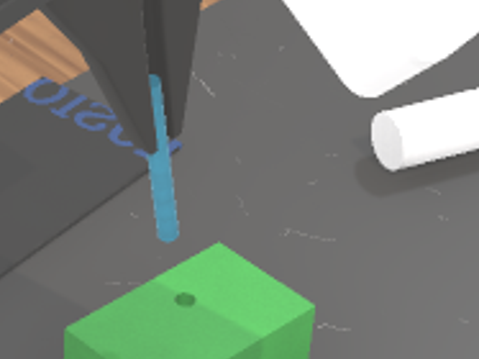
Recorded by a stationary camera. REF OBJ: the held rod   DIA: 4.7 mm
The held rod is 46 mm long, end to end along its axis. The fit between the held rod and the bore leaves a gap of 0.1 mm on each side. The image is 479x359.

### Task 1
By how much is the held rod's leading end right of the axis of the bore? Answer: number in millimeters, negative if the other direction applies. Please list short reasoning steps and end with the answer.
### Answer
Lower end at (168, 234), bore at (185, 299)
Gap along the axis ≈ 20.8 mm
Pushed straight in, it lands at (162, 306)
Its miss has a component of 22.3 px left
Scale that way ≈ 4.4 px/mm
Offset = 22.3 / 4.4 = 5.1 mm
Final answer: -5.1
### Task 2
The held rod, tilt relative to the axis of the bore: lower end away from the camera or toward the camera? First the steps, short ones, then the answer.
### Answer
If it were straight, the held rod would be seen about 53° from end-on
It's seen about 44° from end-on
Its top leans 53 - 44 = 9° toward the camera, so its lower end points away from the camera
Final answer: Away
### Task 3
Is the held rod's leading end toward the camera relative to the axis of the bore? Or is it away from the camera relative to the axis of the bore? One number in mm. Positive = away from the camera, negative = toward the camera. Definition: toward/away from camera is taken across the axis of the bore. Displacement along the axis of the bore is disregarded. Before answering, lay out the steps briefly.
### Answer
Lower end at (168, 234), bore at (185, 299)
Gap along the axis ≈ 20.8 mm
Pushed straight in, it lands at (162, 306)
Its miss has a component of 9.0 px toward the camera
Scale that way ≈ 2.79 px/mm
Offset = 9.0 / 2.79 = 3.2 mm
Final answer: -3.2
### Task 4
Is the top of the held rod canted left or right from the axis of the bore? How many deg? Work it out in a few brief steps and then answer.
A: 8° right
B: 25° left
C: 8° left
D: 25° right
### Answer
Lower end at (168, 234)
20 mm back along its center line: (160, 170)
If it were straight, that would be at (174, 161)
The difference has a component of 13.1 px left
At about 4.65 px/mm, that's 13.1 / 4.65 = 2.8 mm
Its top leans asin(2.8 / 20) = 8° that way, so its lower end points right
Final answer: C
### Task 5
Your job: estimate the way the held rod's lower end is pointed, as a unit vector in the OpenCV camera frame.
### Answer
[0.16, 0.73, 0.67]
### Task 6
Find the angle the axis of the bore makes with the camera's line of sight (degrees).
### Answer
51°
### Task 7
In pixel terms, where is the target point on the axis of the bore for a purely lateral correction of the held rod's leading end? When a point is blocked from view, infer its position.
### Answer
(191, 227)
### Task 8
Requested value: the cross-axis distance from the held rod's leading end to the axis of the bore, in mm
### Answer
6.0 mm
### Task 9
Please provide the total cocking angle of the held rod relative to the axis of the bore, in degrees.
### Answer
13°
